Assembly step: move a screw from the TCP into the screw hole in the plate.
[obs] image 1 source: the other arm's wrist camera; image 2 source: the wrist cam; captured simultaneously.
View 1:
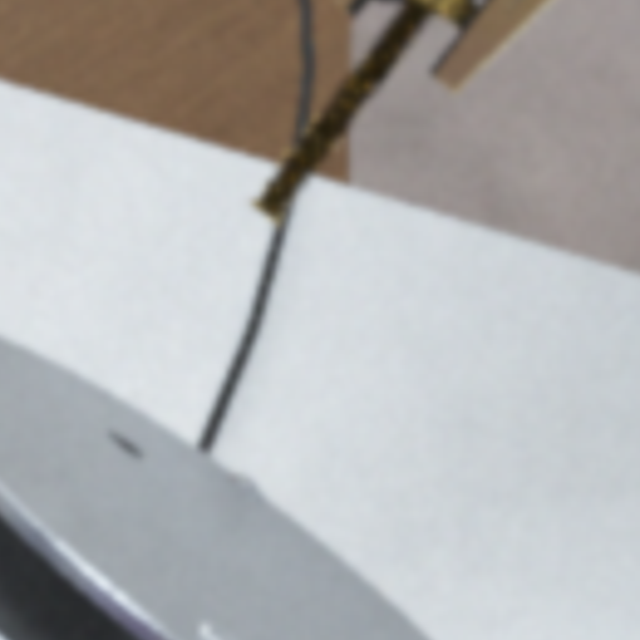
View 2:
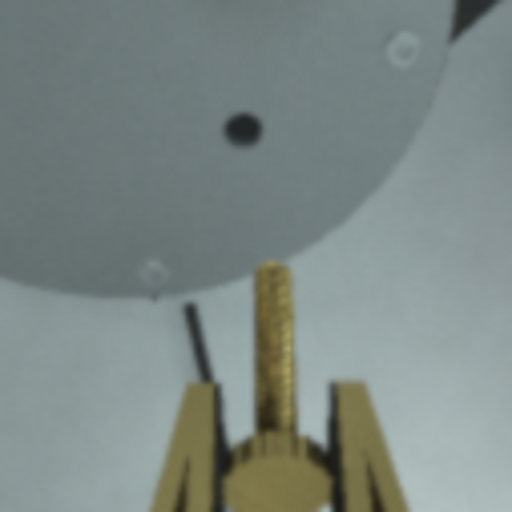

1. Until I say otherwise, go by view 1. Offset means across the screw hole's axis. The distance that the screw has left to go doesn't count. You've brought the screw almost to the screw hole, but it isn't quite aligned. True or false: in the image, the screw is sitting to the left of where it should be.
True

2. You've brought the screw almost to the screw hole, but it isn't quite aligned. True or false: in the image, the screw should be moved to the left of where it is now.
False

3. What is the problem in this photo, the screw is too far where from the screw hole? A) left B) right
A
